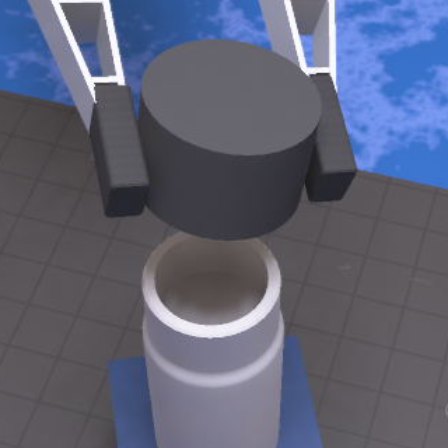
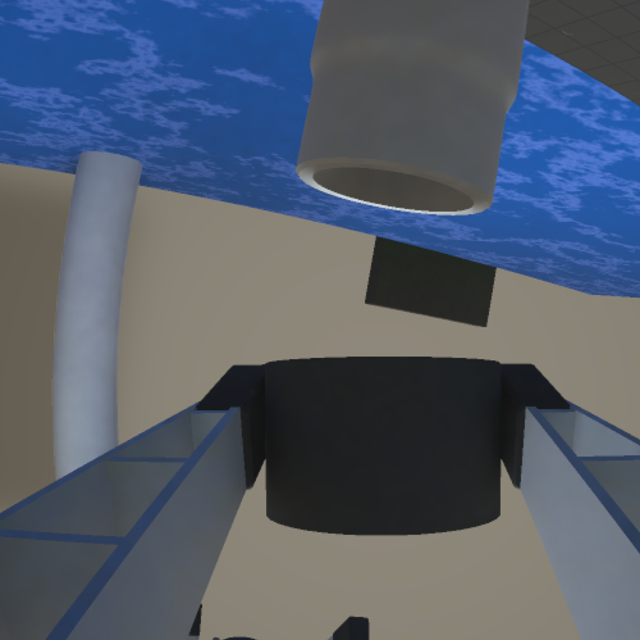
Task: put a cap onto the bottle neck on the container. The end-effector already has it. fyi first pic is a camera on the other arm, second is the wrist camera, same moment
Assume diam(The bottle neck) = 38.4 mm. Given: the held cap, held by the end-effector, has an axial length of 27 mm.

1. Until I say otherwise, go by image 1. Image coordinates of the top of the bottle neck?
(211, 278)
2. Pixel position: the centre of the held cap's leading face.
(217, 181)
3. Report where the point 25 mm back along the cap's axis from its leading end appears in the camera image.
(230, 102)
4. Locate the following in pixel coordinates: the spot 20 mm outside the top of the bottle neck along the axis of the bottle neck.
(209, 232)
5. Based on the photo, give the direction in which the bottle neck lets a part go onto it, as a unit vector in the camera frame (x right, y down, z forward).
[0.00, 0.52, 0.85]
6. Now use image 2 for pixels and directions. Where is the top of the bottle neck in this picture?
(393, 191)
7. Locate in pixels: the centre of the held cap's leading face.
(382, 363)
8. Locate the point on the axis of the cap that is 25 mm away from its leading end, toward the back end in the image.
(383, 499)
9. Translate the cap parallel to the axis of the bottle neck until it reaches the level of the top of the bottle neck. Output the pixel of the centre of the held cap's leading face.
(412, 188)
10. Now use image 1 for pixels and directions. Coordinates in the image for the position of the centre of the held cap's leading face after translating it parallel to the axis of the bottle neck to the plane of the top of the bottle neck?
(219, 260)
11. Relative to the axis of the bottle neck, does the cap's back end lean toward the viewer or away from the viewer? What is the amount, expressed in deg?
Away, 7 deg
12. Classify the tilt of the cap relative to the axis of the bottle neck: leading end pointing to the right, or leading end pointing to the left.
Left
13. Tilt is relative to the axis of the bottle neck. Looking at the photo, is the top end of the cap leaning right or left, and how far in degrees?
Right, 9°
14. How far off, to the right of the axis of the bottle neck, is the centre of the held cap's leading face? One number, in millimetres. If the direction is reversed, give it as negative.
2.4
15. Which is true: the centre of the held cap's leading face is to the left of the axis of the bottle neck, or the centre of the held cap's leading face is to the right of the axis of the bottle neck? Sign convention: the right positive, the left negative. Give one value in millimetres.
2.4
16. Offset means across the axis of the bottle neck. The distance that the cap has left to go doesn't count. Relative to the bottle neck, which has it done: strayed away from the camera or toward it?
away
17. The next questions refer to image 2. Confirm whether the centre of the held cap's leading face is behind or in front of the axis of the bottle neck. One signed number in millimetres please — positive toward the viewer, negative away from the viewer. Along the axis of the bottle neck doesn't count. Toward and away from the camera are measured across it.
5.5
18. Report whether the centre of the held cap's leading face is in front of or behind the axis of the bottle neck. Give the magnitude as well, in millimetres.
In front, 5.5 mm
